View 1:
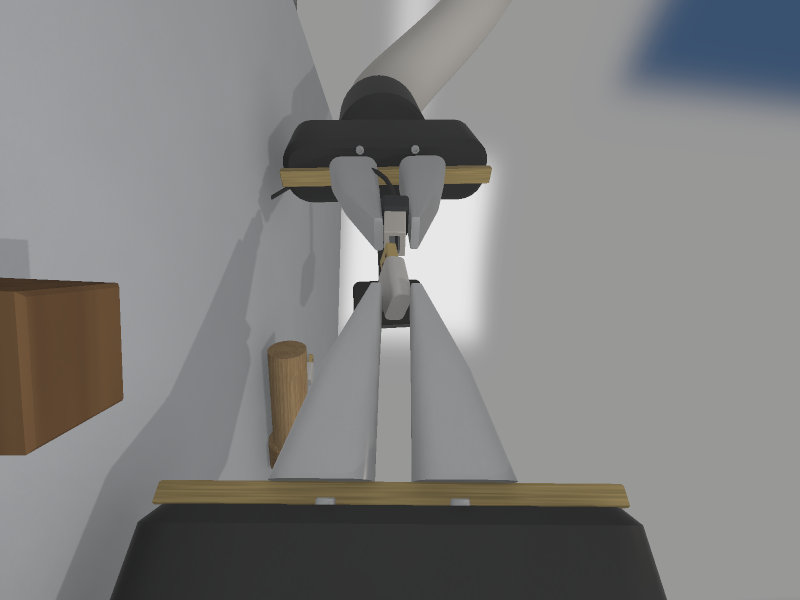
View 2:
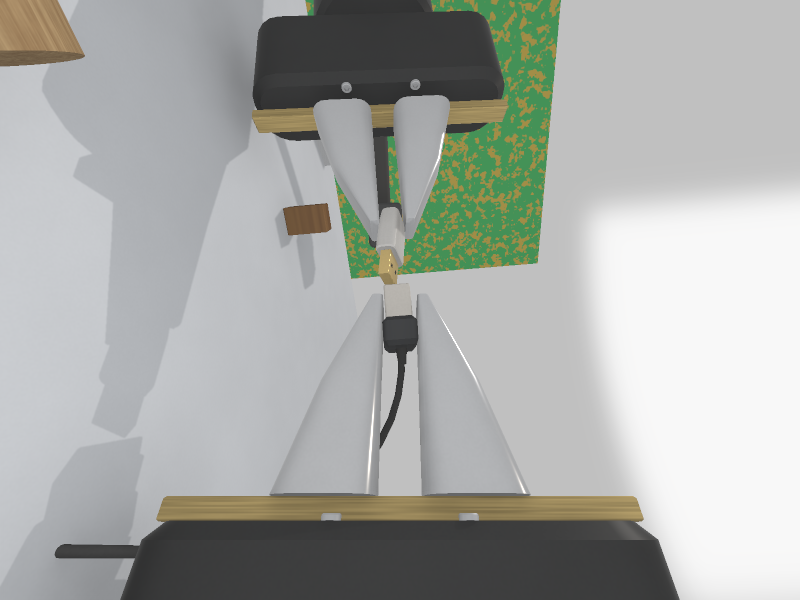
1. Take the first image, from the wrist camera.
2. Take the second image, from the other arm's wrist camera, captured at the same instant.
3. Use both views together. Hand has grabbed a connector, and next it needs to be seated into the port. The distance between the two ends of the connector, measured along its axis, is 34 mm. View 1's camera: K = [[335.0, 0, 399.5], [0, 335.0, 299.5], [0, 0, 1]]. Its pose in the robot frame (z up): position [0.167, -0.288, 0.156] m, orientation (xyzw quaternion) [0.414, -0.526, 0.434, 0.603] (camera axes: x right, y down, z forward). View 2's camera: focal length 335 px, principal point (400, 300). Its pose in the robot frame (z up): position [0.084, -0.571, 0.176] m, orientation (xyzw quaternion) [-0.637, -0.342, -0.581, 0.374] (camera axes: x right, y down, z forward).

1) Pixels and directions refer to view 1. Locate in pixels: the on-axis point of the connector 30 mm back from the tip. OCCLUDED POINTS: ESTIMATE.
(396, 300)
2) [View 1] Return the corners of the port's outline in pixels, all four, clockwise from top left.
(389, 235), (400, 236), (399, 253), (389, 253)
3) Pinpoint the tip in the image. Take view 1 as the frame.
(387, 252)
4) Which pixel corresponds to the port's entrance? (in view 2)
(396, 291)
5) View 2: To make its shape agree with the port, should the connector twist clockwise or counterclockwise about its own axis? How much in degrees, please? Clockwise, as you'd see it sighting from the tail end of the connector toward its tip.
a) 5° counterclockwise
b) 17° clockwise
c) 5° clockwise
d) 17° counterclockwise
d
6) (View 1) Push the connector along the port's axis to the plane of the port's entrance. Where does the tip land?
(387, 244)
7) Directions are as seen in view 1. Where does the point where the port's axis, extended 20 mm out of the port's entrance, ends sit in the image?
(393, 279)
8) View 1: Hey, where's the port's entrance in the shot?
(394, 244)
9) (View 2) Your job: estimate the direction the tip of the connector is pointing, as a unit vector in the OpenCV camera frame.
[-0.06, 0.87, -0.49]
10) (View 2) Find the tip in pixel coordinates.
(387, 280)
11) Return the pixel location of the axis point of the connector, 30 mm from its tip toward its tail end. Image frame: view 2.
(392, 226)
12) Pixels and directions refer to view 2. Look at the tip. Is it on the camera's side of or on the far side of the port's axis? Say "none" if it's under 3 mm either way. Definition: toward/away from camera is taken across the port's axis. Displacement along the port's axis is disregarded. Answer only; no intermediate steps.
none
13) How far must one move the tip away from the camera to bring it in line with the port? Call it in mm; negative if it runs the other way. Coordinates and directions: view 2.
0.1
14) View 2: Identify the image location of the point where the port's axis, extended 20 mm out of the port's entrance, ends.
(392, 247)
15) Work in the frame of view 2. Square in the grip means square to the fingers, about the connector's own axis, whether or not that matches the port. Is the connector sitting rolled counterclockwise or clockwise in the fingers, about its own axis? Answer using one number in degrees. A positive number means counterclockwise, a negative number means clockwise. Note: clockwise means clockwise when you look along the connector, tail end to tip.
-16
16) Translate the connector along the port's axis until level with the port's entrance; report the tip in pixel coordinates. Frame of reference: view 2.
(388, 291)
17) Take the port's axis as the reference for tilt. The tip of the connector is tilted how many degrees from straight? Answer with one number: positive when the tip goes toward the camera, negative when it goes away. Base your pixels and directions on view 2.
+11°
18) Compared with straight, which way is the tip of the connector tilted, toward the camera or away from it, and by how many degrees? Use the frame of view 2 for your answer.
Toward the camera, 11°
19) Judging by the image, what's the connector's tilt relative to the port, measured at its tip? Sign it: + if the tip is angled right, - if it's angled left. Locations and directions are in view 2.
-8°
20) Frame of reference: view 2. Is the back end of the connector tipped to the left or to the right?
right
